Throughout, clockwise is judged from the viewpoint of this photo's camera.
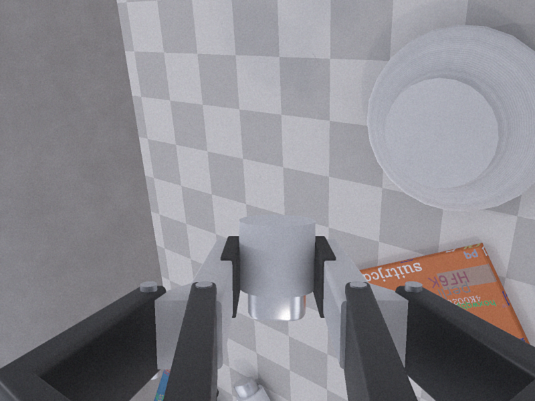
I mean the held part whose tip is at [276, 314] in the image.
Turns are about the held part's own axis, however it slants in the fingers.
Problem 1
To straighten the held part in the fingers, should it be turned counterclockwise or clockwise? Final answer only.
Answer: counterclockwise
